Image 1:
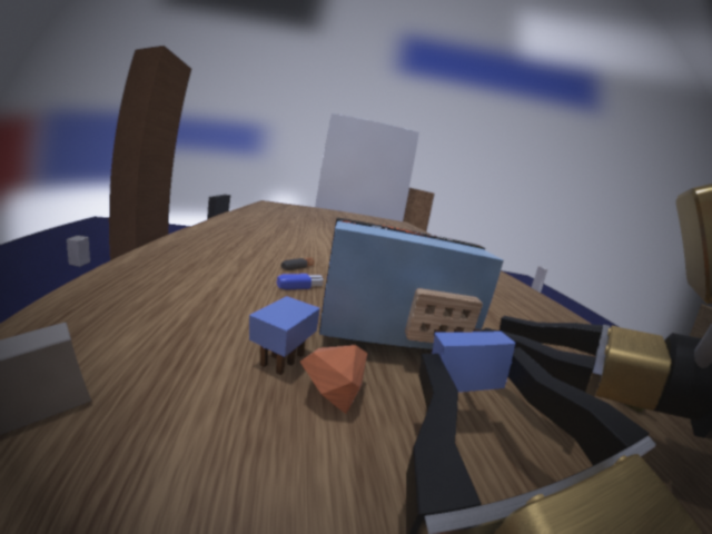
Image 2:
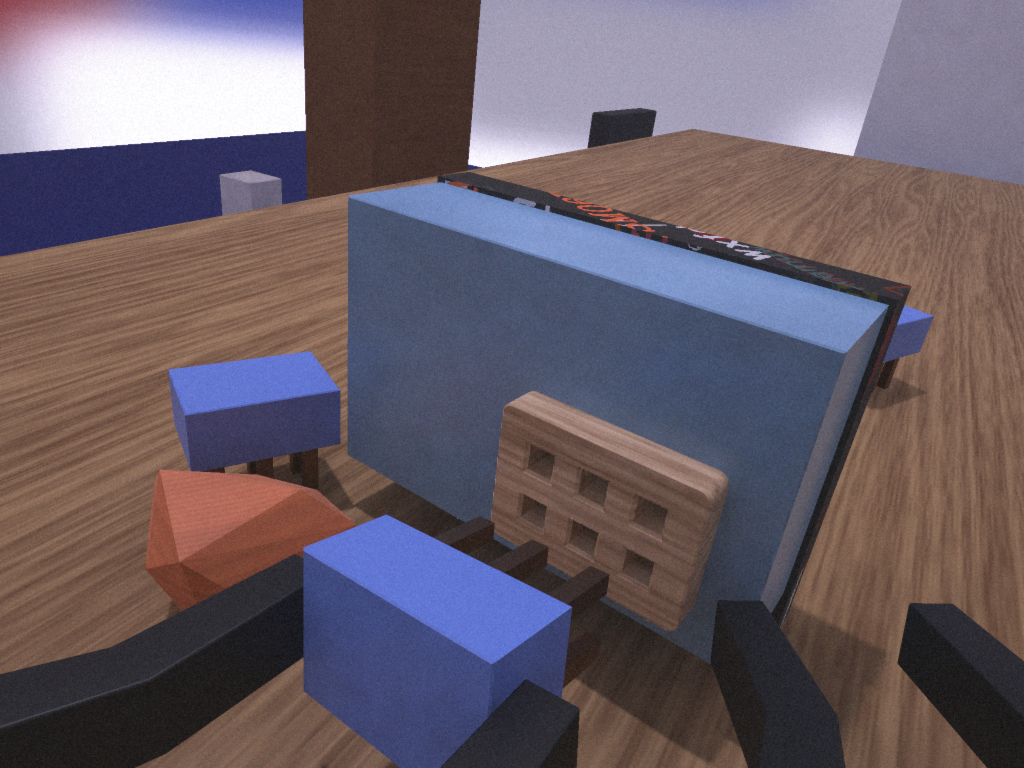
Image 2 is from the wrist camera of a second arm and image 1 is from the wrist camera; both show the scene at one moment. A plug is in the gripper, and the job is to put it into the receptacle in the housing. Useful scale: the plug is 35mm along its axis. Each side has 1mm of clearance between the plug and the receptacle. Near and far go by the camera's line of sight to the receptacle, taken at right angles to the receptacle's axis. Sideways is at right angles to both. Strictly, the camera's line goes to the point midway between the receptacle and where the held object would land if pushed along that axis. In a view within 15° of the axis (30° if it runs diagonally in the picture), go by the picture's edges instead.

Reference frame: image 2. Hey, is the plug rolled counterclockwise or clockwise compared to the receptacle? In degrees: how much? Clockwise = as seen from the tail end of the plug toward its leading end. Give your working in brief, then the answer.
Across its leading end, its midline runs from (476, 554) to (603, 616)
Matched to the receptacle, that would run from (478, 545) to (601, 626)
So it's rolled about 8° counterclockwise
Answer: 8° counterclockwise

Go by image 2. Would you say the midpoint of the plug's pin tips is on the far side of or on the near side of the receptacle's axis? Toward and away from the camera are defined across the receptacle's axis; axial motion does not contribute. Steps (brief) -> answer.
Image 2: leading end at (536, 583), receptacle at (586, 515)
Image 1: leading end at (455, 341), receptacle at (445, 321)
Let g be the gap along the axis, d the offset away from image 2's camera, and s the offset downward in image 2
s ≈ 3.2 mm
In image 2 it looks 14.3 mm out along the axis: 0.68 g + 0.73 d - 0.01 s = 14.3
In image 1 it looks -2.0 mm across the axis (right is positive): -0.97 d + 0.24 s = -2.0
Solving: g = 18.0 mm, d = 2.9 mm
Answer: Far side

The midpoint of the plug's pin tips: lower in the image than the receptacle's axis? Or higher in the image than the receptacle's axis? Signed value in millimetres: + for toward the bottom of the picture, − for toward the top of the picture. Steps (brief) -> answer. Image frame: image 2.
Leading end at (536, 583), receptacle at (586, 515)
Gap along the axis ≈ 18.0 mm
Pushed straight in, it lands at (589, 535)
Its miss has a component of 17.2 px toward the bottom of the picture
Scale that way ≈ 5.33 px/mm
Offset = 17.2 / 5.33 = 3.2 mm
Answer: 3.2
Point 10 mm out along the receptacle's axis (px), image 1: (450, 328)
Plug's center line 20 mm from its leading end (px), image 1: (466, 356)
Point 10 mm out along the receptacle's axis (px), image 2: (557, 539)
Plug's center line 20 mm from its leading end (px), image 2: (457, 633)
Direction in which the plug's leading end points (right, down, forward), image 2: [0.62, -0.16, 0.76]
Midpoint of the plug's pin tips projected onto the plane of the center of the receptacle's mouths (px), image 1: (446, 327)

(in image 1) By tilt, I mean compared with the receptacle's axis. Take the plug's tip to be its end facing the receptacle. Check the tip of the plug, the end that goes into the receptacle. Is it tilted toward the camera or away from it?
Away from it

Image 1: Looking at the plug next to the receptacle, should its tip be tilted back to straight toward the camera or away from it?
Its tip should be tilted back toward the camera.
